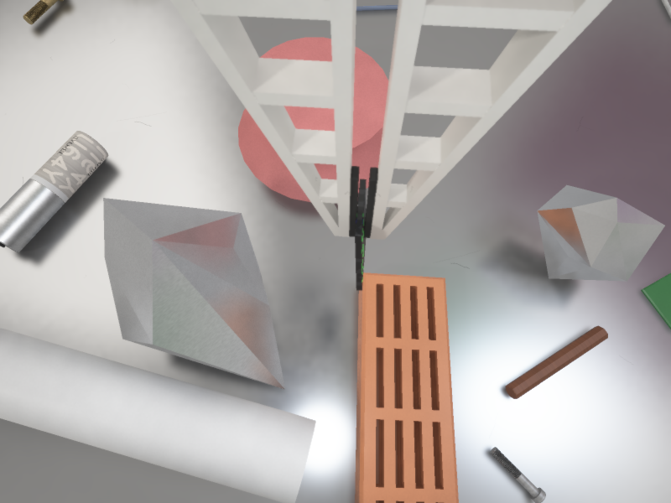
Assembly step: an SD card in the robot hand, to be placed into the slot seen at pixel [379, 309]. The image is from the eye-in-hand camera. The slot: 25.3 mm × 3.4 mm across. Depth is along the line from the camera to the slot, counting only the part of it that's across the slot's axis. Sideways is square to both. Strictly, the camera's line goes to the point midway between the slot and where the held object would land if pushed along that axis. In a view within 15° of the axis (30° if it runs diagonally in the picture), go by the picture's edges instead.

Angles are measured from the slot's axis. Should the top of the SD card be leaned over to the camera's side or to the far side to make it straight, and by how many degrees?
To the camera's side, 9 degrees.
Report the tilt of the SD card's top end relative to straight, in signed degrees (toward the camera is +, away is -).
-9°
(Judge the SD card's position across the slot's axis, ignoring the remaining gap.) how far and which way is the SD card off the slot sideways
16 mm left
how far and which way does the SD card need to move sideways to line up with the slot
16 mm right
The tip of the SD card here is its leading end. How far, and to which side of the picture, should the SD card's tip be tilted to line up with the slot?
13° to the left
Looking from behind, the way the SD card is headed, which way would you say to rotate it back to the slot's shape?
Counterclockwise.
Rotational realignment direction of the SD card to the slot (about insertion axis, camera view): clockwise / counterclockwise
counterclockwise
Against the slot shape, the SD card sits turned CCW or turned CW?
CW
